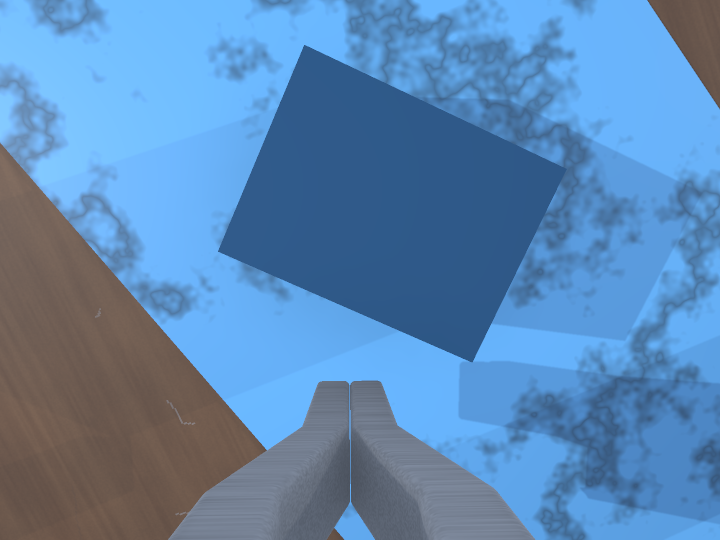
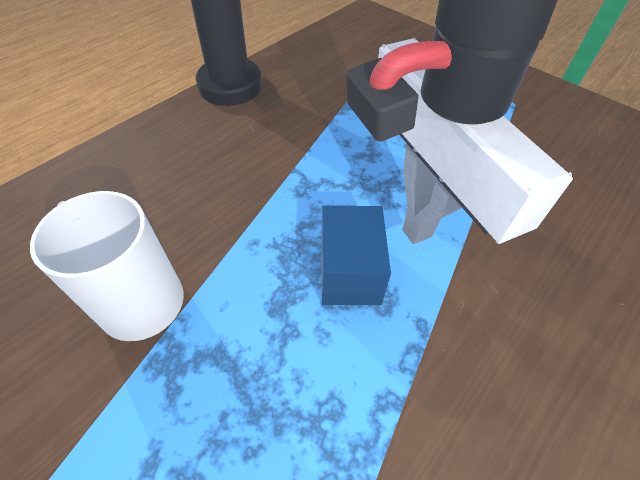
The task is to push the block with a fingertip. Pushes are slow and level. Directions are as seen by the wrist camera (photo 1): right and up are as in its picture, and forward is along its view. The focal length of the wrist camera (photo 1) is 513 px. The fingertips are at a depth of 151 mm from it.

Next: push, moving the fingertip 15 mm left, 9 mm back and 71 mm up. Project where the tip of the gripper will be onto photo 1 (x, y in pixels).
[294, 167]

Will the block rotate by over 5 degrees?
Yes
